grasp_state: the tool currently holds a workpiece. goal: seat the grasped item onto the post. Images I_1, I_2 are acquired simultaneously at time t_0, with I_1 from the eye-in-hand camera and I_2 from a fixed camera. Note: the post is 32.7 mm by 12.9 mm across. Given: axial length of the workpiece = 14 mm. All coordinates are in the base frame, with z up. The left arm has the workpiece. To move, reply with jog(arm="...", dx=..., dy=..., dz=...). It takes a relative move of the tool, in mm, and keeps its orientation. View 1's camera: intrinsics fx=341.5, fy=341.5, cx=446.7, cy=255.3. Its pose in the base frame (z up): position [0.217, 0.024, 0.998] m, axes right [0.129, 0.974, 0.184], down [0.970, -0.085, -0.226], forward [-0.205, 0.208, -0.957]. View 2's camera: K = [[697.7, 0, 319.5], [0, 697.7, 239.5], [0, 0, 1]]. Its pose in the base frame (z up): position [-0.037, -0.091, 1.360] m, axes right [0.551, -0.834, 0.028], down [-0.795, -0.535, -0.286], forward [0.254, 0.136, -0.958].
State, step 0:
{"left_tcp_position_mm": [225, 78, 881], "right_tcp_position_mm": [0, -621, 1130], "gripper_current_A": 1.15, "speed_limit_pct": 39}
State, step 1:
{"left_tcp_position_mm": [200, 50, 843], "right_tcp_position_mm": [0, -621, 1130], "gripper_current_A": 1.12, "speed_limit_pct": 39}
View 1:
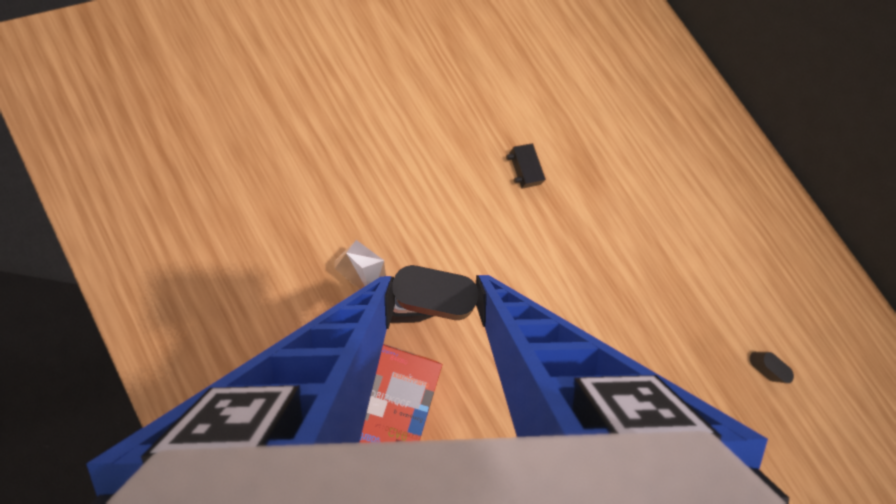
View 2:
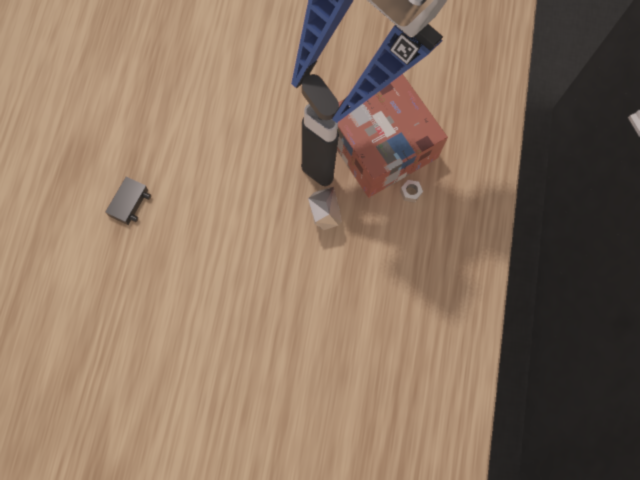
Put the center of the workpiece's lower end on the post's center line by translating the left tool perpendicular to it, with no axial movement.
jog(arm="left", dx=-3, dy=-4, dz=0)
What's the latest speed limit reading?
39%
